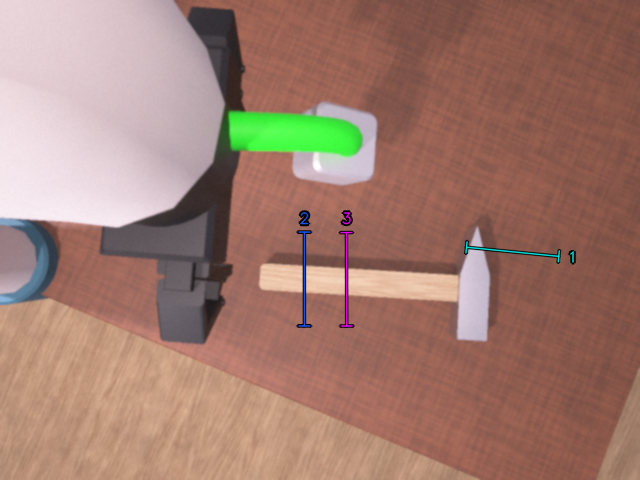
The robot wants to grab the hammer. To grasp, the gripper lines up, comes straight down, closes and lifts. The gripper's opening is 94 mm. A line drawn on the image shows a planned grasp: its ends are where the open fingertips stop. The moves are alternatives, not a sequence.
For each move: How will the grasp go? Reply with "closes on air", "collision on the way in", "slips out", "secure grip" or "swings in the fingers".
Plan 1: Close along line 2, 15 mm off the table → swings in the fingers
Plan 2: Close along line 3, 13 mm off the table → swings in the fingers
